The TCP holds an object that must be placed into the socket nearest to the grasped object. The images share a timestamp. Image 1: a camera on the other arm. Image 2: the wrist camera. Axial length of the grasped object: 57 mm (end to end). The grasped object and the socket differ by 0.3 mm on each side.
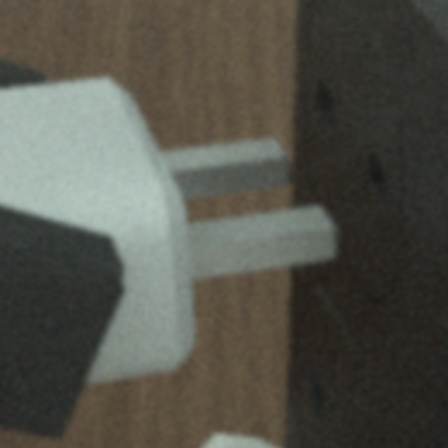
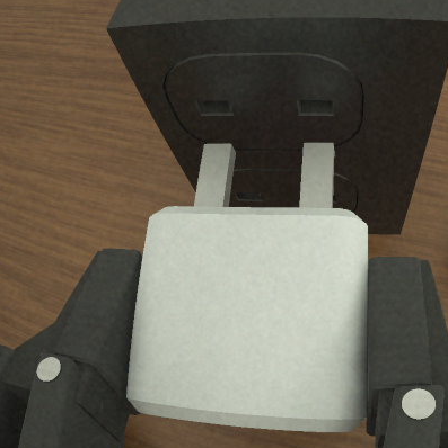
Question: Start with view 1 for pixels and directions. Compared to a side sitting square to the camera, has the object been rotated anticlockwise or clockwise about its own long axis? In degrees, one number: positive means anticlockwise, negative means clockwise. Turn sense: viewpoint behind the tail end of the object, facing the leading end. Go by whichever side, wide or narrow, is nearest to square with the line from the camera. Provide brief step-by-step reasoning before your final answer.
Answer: Across its leading end, its midline runs from (306, 180) to (307, 209)
Square to the camera, that would run from (305, 178) to (309, 210)
So it's rolled about 25° clockwise
So: -25

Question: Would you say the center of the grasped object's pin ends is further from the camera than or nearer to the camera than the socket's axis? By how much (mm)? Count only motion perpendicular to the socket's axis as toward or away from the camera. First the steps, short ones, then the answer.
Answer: View 1: leading end at (307, 194), socket at (349, 140)
View 2: leading end at (268, 146), socket at (264, 108)
Let g be the gap along the axis, d the offset away from view 1's camera, and s the offset downward in view 1
s ≈ 6.2 mm
In view 1 it looks 5.7 mm out along the axis: 0.96 g + 0.27 d = 5.7
In view 2 it looks 2.2 mm across the axis (right is positive): -0.78 d + 0.62 s = 2.2
Solving: g = 5.3 mm, d = 2.1 mm
So: further, 2.1 mm

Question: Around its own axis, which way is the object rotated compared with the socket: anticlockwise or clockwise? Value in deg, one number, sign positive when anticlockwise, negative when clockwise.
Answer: 2

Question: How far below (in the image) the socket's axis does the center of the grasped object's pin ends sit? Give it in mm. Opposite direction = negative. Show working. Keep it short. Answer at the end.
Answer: Leading end at (307, 194), socket at (349, 140)
Gap along the axis ≈ 5.4 mm
Pushed straight in, it lands at (349, 191)
Its miss has a component of 50.3 px toward the bottom of the picture
Scale that way ≈ 8.09 px/mm
Offset = 50.3 / 8.09 = 6.2 mm
So: 6.2

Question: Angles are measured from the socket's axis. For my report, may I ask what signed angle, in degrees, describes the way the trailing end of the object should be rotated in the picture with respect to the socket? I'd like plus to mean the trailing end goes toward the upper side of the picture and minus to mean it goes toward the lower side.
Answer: +3°

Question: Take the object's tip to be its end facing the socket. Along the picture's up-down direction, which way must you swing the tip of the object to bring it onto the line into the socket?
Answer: Downward
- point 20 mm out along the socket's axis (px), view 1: (188, 153)
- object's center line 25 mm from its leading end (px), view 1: (103, 222)
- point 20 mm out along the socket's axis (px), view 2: (252, 192)
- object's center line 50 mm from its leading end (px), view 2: (249, 386)
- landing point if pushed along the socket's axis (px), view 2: (271, 125)
